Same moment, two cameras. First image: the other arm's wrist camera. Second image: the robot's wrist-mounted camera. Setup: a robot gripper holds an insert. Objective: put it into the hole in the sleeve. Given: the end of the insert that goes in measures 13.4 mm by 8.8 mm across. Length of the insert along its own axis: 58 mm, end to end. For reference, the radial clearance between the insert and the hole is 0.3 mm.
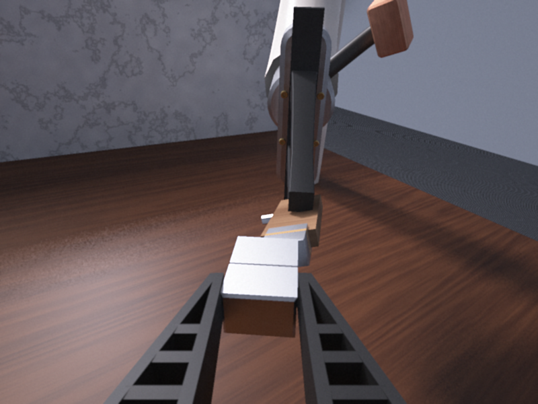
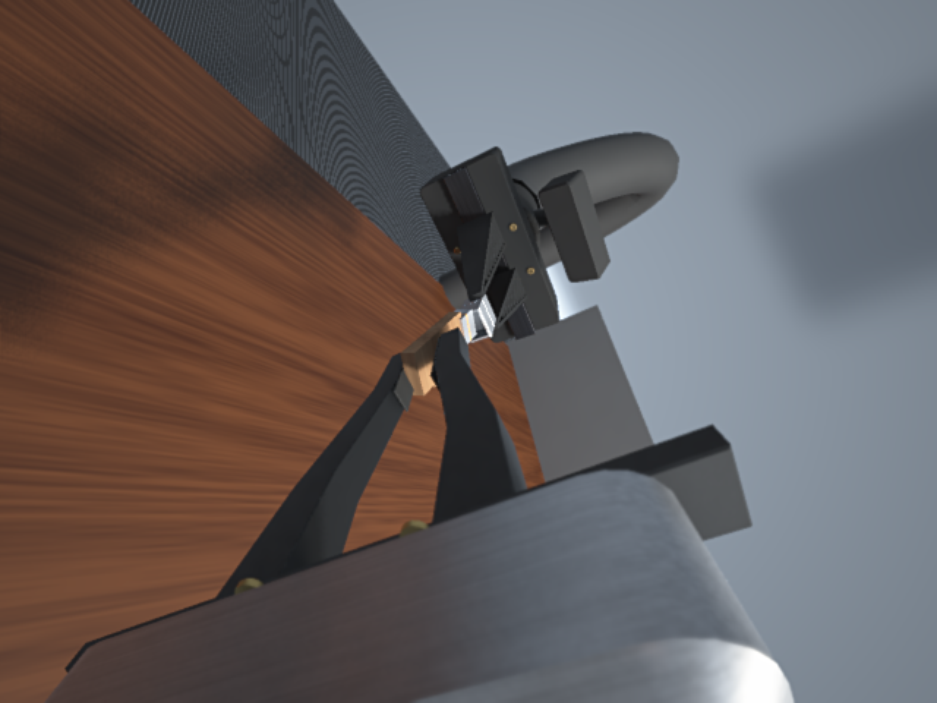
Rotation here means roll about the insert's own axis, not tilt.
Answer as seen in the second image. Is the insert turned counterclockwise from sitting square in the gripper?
no
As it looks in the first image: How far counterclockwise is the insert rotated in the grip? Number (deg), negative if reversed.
17
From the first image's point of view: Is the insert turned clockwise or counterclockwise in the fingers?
counterclockwise
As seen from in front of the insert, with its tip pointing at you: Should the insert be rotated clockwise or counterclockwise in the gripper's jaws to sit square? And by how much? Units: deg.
clockwise, 17°
